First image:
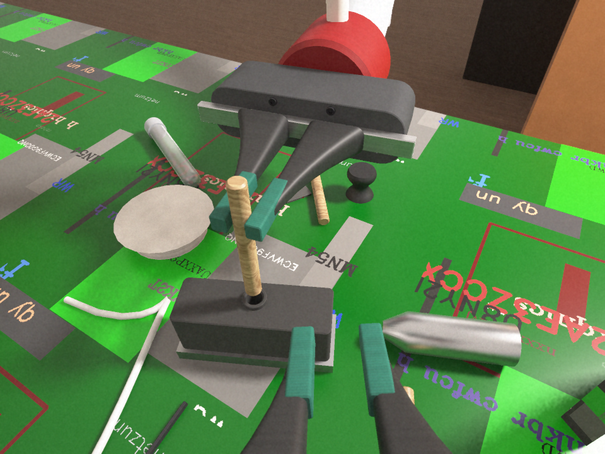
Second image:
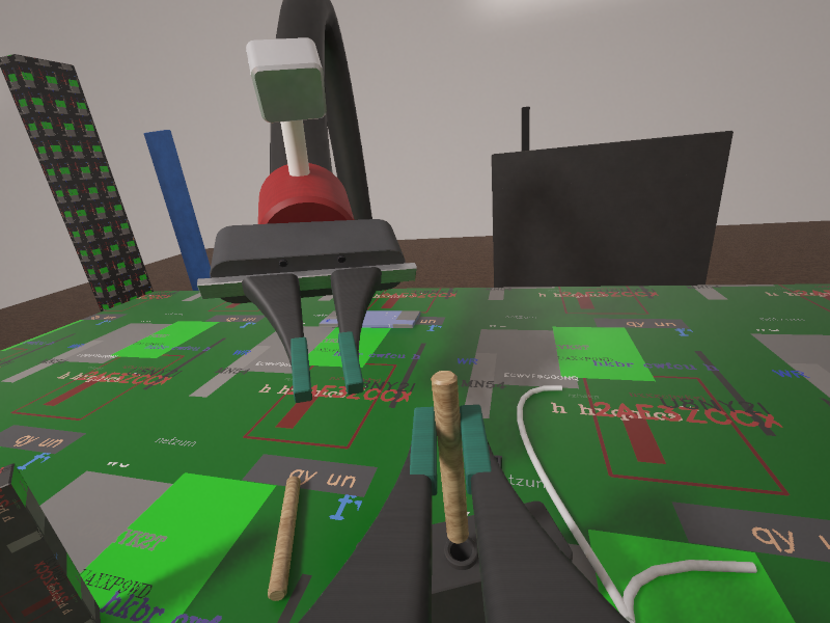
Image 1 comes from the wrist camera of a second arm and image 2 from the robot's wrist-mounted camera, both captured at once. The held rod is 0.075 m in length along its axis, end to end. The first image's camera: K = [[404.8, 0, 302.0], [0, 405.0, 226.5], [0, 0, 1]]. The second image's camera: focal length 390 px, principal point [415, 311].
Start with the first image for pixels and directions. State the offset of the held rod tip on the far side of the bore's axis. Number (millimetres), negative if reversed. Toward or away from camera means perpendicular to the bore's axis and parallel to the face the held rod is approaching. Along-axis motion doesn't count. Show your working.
The first image: tip at [253, 290], bore at [254, 297]
The second image: tip at [458, 535], bore at [460, 549]
Let g be the gap along the axis, d the offset away from the first image's camera, and s the offset to the right in the first image
s ≈ 0.4 mm
In the first image it looks 3.7 mm out along the axis: 0.58 g + 0.81 d = 3.7
In the second image it looks 4.9 mm out along the axis: 0.61 g - 0.67 d - 0.42 s = 4.9
Solving: g = 7.5 mm, d = -0.8 mm
Answer: -0.8
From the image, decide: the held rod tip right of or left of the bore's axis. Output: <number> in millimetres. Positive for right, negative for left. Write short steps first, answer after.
Tip at [253, 290], bore at [254, 297]
Gap along the axis ≈ 7.5 mm
Pushed straight in, it lands at [255, 298]
Its miss has a component of 0.8 px right
Scale that way ≈ 1.82 px/mm
Offset = 0.8 / 1.82 = 0.4 mm
Answer: +0.4
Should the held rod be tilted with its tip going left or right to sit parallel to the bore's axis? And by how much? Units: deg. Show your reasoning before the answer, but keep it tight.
Tip at [253, 290]
50 mm back along its center line: [243, 225]
If it were straight, that would be at [241, 225]
The difference has a component of 1.2 px right
At about 2.23 px/mm, that's 1.2 / 2.23 = 0.5 mm
Its tail end leans asin(0.5 / 50) = 1° that way, so its tip points left
Answer: 1° right
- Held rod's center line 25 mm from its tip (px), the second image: [453, 488]
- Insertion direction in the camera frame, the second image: [0.09, 0.93, 0.36]
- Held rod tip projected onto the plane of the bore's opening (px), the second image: [458, 548]
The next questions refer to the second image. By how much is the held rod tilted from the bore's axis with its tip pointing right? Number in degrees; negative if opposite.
+1
